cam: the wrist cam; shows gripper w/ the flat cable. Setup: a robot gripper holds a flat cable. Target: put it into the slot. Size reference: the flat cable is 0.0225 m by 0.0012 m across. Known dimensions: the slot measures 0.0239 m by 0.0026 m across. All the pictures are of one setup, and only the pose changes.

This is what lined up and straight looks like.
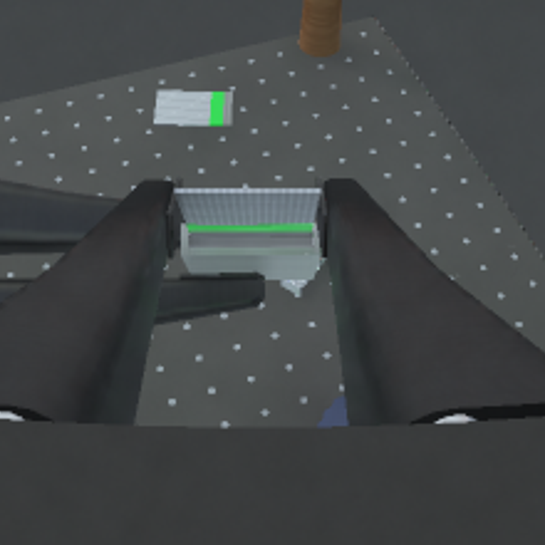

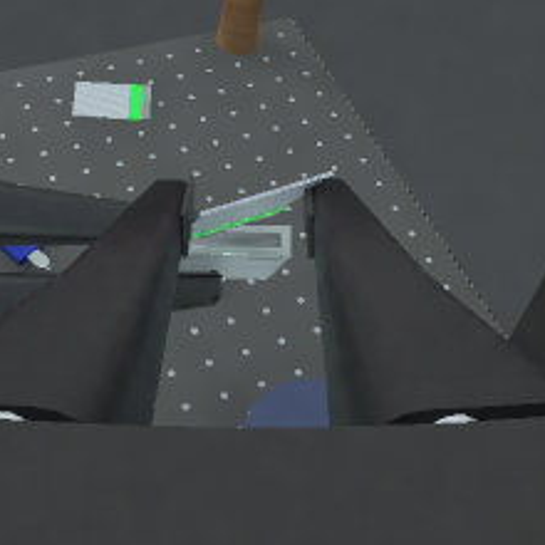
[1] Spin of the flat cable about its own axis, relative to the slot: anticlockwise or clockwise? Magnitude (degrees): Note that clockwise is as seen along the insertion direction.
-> 20° anticlockwise
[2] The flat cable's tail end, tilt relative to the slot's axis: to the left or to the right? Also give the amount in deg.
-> 8° right
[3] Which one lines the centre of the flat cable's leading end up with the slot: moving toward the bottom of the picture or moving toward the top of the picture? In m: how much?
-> 0.0000 m
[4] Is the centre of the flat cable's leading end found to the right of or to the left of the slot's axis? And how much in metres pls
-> 0.0019 m left
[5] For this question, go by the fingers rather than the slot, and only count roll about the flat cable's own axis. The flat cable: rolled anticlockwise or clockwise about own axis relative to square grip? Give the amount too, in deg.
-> 20° anticlockwise

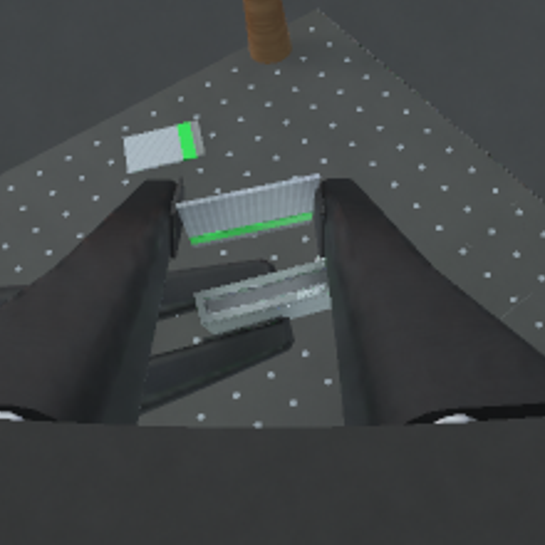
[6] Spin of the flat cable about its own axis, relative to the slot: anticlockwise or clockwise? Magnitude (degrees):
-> 2° clockwise
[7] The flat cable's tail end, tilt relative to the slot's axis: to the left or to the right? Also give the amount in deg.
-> 2° right
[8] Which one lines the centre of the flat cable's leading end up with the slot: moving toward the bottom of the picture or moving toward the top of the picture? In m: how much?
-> 0.0109 m down
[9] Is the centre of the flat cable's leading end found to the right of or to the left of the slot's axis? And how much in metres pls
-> 0.0030 m left
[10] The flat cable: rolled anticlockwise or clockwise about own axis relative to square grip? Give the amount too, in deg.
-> 12° anticlockwise

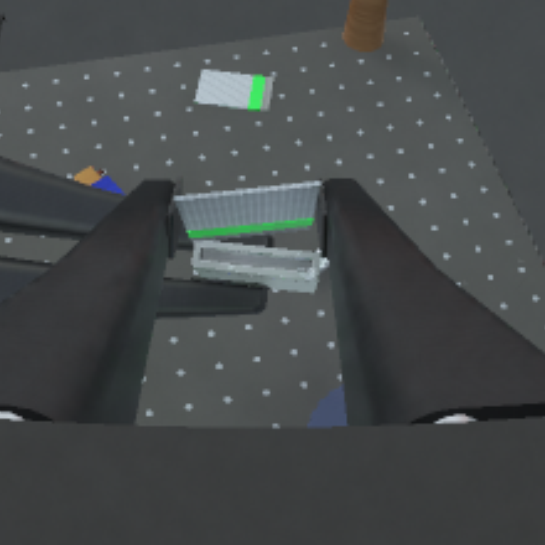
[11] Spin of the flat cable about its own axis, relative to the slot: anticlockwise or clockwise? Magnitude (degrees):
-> 13° anticlockwise
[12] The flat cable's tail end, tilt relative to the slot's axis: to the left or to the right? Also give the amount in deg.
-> 1° right
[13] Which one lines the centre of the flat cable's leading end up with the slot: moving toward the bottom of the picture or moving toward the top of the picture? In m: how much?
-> 0.0021 m down
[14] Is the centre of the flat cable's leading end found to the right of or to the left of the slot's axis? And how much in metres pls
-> 0.0002 m left
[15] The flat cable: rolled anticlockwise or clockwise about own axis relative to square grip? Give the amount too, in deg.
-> 6° anticlockwise

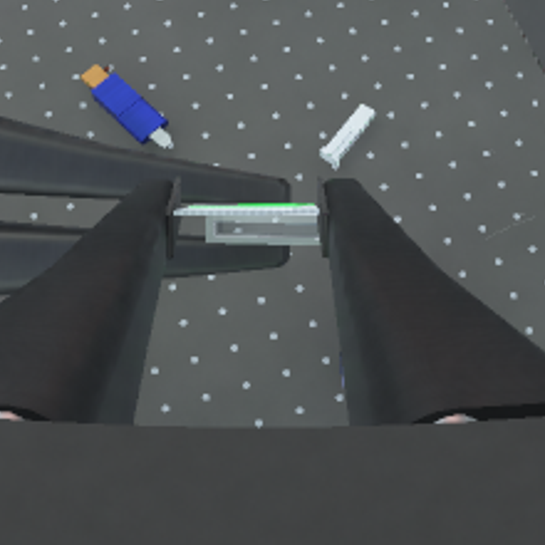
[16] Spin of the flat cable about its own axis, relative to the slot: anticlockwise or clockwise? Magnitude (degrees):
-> 2° anticlockwise
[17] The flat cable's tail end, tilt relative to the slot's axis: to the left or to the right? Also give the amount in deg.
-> 2° right
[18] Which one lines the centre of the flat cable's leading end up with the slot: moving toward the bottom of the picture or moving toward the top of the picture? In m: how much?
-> 0.0050 m down
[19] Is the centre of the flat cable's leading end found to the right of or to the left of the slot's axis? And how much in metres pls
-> 0.0032 m left
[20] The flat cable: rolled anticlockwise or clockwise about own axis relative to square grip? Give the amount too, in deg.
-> 0°
